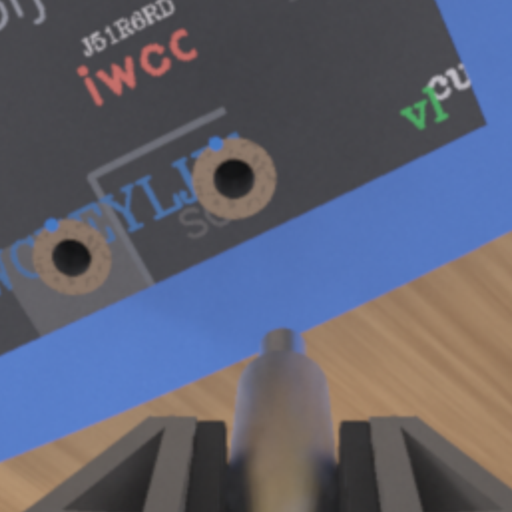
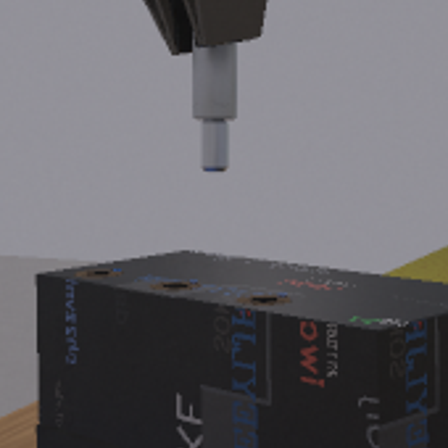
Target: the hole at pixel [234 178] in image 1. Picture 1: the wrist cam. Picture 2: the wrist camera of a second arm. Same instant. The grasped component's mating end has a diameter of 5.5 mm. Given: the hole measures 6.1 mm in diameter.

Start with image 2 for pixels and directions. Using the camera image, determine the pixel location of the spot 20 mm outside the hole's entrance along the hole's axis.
(262, 206)

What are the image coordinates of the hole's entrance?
(264, 300)

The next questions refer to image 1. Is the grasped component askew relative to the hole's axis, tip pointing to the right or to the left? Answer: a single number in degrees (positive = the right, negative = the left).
4

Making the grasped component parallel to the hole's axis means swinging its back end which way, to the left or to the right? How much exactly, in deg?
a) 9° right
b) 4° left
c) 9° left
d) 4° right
d

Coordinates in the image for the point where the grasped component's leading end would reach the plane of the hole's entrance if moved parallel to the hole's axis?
(267, 258)

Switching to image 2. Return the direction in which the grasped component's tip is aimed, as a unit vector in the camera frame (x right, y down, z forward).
[0.00, 1.00, -0.08]

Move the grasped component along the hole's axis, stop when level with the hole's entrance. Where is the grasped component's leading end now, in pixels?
(216, 308)

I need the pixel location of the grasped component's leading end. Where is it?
(214, 171)

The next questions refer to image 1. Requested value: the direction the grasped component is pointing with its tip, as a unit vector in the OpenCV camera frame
[0.00, -0.20, 0.98]

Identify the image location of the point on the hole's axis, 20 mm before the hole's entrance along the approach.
(237, 223)

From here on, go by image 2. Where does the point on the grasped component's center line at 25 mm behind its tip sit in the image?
(214, 51)

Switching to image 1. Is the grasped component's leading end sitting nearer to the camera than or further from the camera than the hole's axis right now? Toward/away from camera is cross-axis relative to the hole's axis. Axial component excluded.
further

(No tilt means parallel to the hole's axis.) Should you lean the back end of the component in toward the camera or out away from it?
away

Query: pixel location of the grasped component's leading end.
(282, 346)

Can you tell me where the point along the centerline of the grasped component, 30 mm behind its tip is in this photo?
(282, 497)

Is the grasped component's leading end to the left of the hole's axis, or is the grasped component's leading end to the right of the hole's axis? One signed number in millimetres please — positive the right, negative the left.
3.4

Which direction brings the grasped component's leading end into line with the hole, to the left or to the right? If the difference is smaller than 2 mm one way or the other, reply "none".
left
